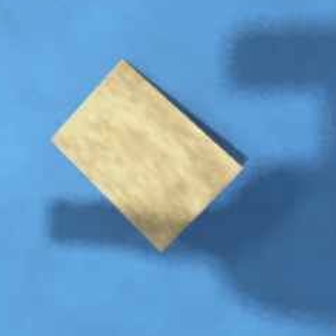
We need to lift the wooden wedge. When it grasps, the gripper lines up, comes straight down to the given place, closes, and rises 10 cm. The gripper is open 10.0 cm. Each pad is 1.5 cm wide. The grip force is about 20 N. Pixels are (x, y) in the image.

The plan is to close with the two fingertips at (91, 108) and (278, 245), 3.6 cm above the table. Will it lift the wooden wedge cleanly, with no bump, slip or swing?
No
